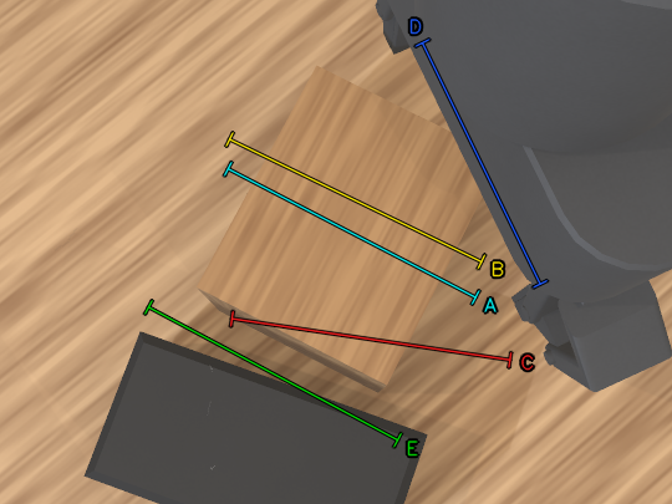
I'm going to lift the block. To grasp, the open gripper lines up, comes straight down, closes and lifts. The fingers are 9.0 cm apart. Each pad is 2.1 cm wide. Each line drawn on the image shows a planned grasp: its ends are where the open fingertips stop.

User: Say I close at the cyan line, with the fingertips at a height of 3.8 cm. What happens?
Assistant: It's held firmly, and lifts cleanly.
